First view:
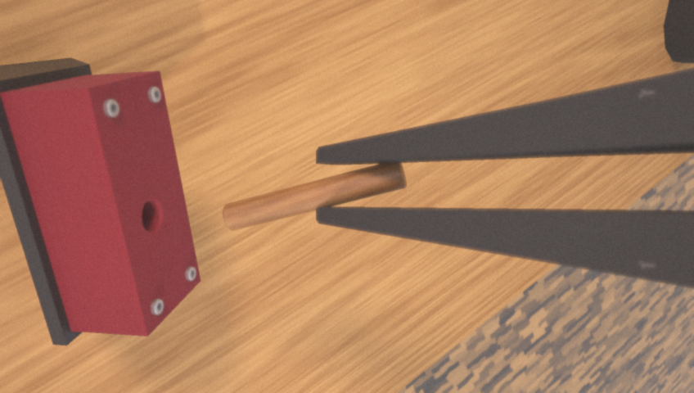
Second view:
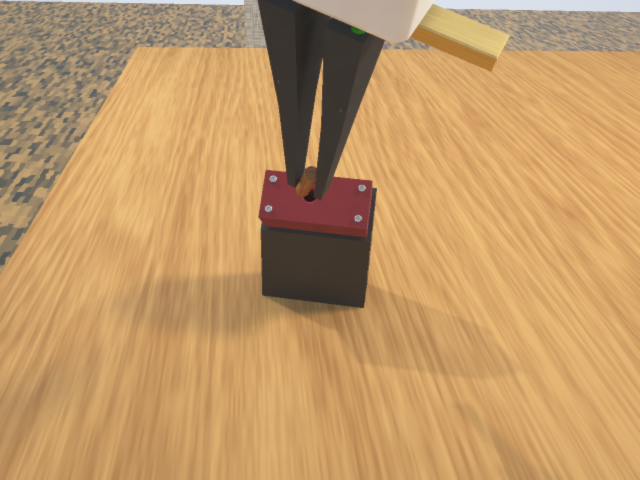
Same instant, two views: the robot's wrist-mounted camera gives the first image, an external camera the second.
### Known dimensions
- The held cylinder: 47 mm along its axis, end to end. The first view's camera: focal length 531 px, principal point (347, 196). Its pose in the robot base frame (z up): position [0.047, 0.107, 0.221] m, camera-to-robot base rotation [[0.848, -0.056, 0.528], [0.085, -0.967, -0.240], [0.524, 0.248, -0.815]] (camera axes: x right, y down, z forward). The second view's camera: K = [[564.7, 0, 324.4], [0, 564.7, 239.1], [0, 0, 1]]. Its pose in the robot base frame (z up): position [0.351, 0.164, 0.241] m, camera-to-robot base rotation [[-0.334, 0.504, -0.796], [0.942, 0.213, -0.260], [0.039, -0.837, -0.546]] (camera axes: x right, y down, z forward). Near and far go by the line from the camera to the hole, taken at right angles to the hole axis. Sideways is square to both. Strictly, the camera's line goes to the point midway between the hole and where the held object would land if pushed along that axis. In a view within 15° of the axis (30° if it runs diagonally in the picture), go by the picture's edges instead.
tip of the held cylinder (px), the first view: (228, 217)
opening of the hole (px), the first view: (152, 216)
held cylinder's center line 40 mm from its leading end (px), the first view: (376, 179)
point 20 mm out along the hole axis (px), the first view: (223, 216)
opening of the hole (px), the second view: (309, 195)
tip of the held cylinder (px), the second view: (302, 190)
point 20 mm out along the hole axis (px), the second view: (306, 185)
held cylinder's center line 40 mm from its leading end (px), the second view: (310, 176)
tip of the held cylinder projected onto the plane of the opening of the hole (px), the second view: (306, 200)
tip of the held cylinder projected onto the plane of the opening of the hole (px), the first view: (160, 216)
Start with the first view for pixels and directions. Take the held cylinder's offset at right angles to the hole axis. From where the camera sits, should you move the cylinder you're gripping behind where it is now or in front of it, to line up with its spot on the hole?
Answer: In front
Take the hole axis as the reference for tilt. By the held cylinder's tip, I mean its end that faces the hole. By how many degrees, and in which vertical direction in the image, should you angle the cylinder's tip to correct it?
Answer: 14° up
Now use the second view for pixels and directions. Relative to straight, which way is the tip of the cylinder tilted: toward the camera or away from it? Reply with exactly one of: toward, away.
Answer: away
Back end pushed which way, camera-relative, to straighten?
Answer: Away from the camera.
